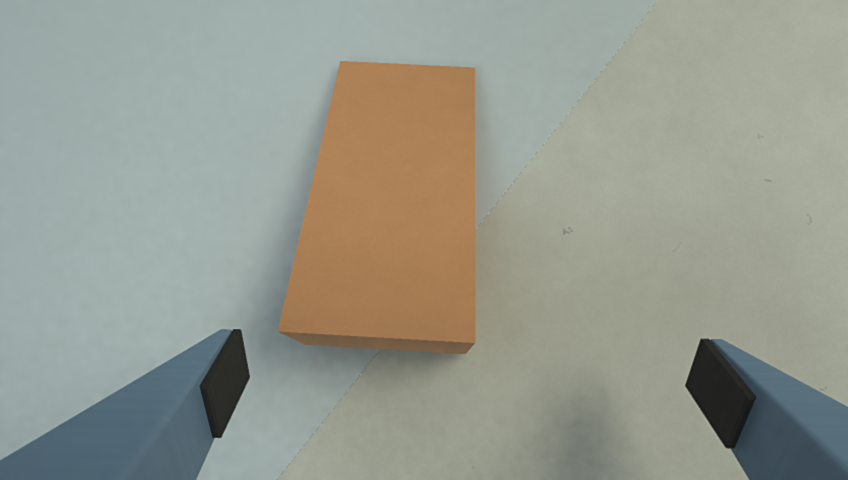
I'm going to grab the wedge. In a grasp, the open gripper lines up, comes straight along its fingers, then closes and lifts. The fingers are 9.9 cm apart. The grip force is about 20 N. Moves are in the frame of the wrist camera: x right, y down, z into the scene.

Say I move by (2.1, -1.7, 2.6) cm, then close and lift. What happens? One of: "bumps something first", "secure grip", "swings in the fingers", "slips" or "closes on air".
bumps something first

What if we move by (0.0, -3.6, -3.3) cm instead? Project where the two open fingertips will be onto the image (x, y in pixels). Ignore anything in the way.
(170, 171) and (806, 182)
